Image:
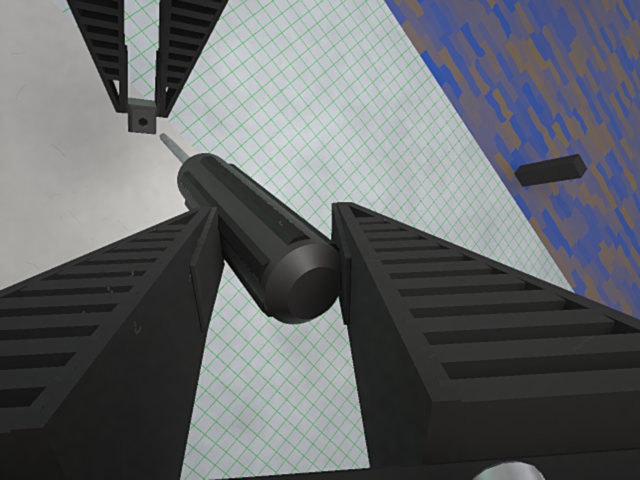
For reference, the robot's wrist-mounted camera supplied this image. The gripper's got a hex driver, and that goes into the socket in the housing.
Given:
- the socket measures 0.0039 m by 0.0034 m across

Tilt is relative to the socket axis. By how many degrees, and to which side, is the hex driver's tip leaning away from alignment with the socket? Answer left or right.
7 degrees, left
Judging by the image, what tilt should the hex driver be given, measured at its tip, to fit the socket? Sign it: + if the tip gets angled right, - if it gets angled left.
7°
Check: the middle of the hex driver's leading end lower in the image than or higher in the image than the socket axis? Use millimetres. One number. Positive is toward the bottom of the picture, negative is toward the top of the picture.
6.1
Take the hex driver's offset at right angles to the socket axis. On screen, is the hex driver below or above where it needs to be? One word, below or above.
below
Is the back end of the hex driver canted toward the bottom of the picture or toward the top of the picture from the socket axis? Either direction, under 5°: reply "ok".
ok
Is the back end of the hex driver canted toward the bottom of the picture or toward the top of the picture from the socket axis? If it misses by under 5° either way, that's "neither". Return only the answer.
neither
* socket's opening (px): (143, 122)
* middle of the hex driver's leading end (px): (163, 136)
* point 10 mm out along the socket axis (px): (144, 128)
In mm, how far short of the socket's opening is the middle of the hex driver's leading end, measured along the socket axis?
Hard to tell from nearly end-on: about 0 to 8 mm. A side view would settle it.
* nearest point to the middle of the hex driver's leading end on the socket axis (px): (143, 123)
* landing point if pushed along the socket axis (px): (163, 135)
